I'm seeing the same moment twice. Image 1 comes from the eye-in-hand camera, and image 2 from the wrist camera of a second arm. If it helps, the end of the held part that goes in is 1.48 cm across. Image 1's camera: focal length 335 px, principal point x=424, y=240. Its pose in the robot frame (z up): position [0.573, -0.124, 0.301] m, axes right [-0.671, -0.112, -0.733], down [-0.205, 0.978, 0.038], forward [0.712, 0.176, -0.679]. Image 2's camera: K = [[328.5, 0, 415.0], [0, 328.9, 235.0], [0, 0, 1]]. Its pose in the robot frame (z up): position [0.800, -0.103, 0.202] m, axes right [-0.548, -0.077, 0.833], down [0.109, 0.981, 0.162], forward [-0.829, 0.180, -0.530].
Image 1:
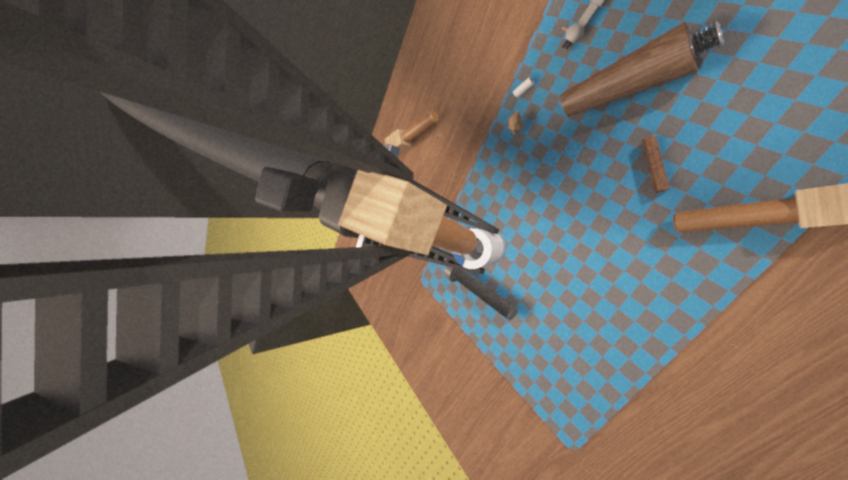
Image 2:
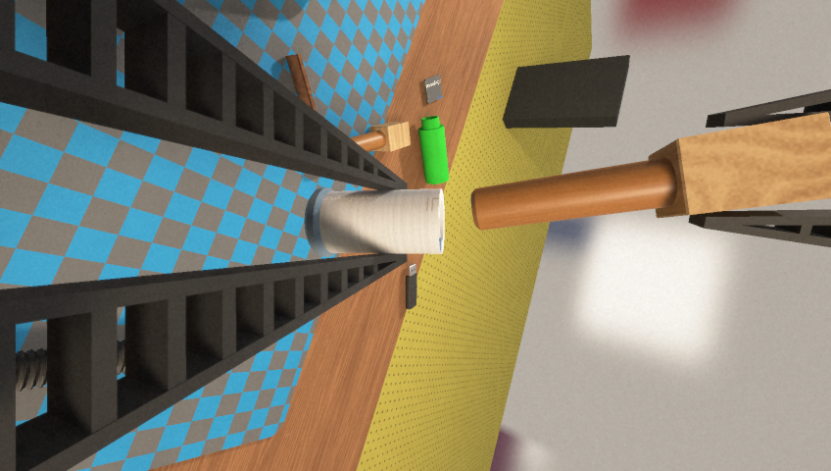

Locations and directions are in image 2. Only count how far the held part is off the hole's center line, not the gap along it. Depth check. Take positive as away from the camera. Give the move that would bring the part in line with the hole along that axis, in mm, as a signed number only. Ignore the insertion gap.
+1.6
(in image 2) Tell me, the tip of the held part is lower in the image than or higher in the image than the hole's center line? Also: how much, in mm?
3.9 mm higher
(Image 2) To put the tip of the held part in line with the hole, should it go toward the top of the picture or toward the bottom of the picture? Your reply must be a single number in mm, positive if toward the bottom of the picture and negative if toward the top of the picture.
3.9
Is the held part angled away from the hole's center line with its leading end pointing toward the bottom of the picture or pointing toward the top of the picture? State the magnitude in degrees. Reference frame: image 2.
7° down
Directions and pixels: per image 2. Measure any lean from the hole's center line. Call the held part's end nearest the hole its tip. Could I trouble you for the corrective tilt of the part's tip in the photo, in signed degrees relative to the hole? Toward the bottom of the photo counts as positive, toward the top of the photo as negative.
-7°
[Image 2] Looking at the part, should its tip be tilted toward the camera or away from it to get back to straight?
toward
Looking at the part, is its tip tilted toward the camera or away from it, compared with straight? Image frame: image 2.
away
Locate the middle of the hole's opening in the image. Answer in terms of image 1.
x=471, y=248
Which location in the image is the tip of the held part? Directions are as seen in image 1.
x=465, y=241
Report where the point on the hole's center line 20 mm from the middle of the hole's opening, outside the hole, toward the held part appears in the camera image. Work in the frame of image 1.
x=461, y=250
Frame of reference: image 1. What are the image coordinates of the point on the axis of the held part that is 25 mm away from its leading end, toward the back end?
x=447, y=234
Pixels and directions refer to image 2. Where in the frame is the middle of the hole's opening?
x=441, y=221
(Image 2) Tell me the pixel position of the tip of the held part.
x=473, y=210
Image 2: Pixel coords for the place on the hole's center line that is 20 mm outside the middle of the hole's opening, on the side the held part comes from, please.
x=498, y=221
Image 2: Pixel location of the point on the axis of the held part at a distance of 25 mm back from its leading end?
x=549, y=199
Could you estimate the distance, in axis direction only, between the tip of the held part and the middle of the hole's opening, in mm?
11.4
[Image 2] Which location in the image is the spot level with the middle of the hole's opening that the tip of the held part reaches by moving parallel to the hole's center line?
x=441, y=210
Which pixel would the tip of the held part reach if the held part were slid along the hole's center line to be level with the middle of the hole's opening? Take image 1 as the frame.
x=470, y=241
